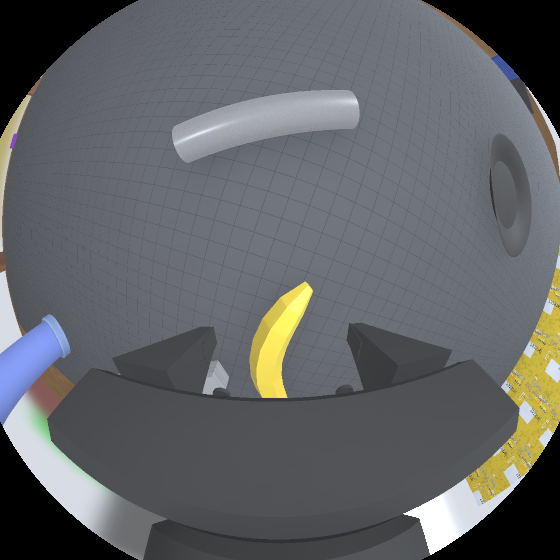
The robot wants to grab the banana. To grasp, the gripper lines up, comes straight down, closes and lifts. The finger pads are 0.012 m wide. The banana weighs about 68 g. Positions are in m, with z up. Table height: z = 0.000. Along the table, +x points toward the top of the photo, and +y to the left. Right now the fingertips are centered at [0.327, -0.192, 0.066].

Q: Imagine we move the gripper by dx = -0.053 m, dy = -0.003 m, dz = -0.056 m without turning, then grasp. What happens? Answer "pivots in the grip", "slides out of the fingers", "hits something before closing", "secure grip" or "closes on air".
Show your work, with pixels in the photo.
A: Open fingertips: [244, 349] and [323, 347]
Their height above the table: 0.009 m
Way in: clear.
The fingers overlap it by 0.017 m from their tips.
Width at the pads: 0.035 m
Once gripped, the pads press on it about 10° from head-on.
Weight: about 68 g
Center of mass: [272, 360], 0.012 m horizontally from the middle of where it's gripped
The pads can hold that.
Answer: secure grip

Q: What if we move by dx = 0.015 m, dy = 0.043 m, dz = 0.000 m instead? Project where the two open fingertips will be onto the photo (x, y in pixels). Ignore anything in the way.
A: [146, 307] and [268, 309]

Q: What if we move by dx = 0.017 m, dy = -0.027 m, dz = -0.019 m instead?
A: [264, 293] and [379, 289]

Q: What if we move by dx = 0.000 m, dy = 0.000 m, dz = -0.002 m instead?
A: [216, 332] and [346, 329]

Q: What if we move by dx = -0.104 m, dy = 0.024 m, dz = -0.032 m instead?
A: [219, 400] and [293, 402]
